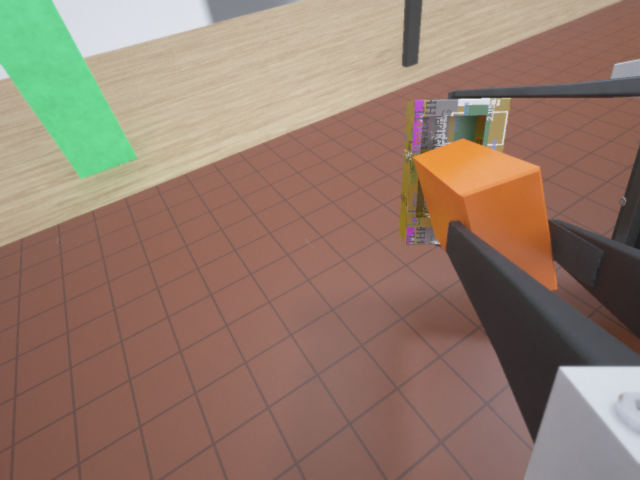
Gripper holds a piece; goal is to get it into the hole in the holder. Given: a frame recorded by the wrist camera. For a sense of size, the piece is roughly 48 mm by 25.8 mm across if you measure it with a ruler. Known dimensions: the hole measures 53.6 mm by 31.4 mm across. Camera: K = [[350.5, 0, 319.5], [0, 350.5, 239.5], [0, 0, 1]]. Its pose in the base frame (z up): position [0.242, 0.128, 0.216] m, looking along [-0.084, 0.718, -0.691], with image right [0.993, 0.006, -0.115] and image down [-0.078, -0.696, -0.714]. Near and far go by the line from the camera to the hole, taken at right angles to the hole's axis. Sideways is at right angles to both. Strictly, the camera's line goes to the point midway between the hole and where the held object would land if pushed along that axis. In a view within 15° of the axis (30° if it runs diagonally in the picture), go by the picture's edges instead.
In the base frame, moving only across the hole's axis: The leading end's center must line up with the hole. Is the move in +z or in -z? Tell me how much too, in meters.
+z, 0.0099 m
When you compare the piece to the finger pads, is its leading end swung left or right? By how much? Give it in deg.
0°
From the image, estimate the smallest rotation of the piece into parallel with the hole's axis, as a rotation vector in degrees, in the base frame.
[-3, 0, -1]
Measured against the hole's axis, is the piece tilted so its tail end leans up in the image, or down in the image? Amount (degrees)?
down, 2°
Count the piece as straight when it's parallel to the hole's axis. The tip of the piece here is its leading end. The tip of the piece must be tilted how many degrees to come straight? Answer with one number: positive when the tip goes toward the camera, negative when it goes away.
-3°
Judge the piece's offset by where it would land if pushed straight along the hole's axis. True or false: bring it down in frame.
False
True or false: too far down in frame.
True
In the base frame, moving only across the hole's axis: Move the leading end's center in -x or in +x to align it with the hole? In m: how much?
+x, 0.0010 m
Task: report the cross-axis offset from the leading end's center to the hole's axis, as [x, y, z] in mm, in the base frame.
[1.0, 4.5, 9.9]
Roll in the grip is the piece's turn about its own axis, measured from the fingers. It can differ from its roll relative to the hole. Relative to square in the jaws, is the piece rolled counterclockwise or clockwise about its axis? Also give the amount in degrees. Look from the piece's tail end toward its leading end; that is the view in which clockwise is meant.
counterclockwise, 20°
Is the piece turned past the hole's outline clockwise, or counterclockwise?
counterclockwise
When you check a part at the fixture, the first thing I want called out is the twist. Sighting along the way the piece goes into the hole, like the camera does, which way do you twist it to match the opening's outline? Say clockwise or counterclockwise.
clockwise
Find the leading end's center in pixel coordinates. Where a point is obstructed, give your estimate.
(448, 190)
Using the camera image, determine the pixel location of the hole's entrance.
(449, 169)
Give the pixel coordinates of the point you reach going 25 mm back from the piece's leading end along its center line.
(464, 204)
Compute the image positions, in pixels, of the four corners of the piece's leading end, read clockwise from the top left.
(414, 157), (461, 140), (479, 221), (436, 235)
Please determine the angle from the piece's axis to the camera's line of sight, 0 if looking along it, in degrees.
24°
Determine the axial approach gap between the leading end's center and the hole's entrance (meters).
0.0021 m
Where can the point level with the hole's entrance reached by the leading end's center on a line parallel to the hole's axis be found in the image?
(446, 189)
